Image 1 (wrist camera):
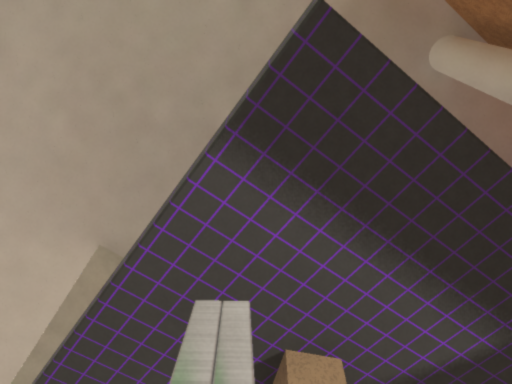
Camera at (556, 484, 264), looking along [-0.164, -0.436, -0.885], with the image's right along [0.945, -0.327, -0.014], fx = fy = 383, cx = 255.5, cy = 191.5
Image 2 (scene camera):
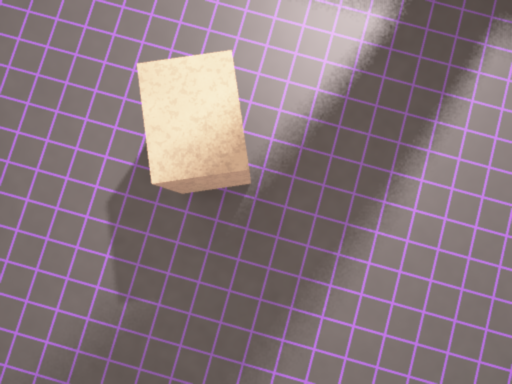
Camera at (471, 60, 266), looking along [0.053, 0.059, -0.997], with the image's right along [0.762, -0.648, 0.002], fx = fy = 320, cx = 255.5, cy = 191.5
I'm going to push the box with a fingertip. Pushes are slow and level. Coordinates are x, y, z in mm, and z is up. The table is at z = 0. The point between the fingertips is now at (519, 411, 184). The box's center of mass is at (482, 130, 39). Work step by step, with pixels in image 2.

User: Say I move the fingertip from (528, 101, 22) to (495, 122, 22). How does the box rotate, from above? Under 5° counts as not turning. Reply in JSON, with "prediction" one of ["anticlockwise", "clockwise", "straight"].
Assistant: Center of mass: (203, 133)
Path: (276, 128) to (227, 135)
The line of the push goes through the center of mass.
That leaves almost no lever to turn it.
Answer: {"prediction": "straight"}
